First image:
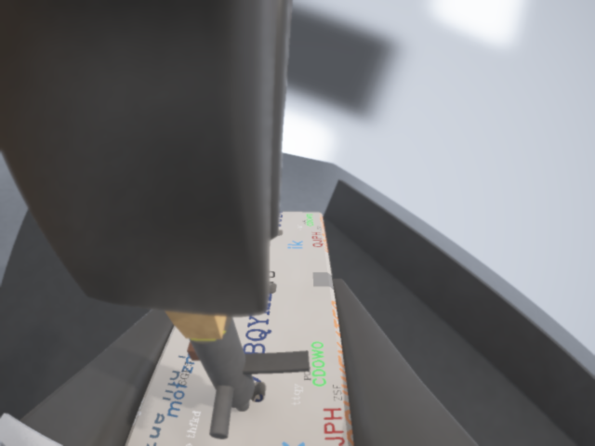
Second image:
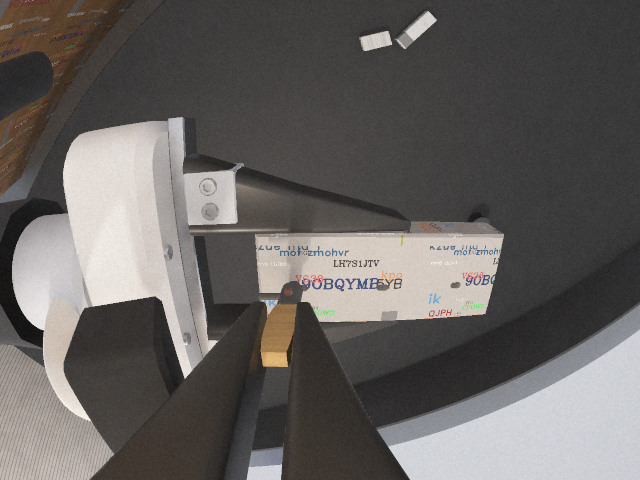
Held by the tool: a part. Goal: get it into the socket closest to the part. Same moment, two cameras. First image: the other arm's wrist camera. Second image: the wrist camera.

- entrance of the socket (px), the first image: (257, 391)
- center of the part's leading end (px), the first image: (243, 401)
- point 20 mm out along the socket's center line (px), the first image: (245, 308)
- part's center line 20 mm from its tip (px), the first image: (209, 322)
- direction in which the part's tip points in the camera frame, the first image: [0.07, 0.88, 0.46]
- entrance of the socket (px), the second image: (301, 288)
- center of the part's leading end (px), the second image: (294, 283)
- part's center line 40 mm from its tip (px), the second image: (277, 348)
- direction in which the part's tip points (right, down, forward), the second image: [0.03, -0.26, 0.97]
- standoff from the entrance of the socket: 0.6 mm
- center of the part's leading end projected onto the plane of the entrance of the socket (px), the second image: (294, 283)
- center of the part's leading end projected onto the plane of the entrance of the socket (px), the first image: (243, 403)
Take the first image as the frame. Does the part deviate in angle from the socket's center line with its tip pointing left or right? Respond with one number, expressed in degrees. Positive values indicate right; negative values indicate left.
5
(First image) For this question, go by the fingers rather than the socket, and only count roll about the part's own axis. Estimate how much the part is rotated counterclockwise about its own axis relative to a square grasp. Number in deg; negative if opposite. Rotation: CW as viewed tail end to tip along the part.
2
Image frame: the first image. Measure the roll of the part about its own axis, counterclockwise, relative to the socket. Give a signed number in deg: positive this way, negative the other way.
3
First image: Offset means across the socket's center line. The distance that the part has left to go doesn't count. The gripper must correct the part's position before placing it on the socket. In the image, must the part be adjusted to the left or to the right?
To the right
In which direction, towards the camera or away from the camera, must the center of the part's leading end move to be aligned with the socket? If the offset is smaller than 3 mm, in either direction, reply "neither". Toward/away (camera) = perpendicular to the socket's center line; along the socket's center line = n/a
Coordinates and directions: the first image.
neither
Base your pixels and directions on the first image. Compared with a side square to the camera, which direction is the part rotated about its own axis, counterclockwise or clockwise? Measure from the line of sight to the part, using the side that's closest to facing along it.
clockwise
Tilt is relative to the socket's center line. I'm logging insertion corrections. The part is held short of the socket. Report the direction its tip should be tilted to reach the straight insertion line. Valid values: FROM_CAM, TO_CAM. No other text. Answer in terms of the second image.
TO_CAM
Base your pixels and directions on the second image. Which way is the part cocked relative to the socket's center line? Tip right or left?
right
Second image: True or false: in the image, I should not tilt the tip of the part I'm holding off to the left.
False
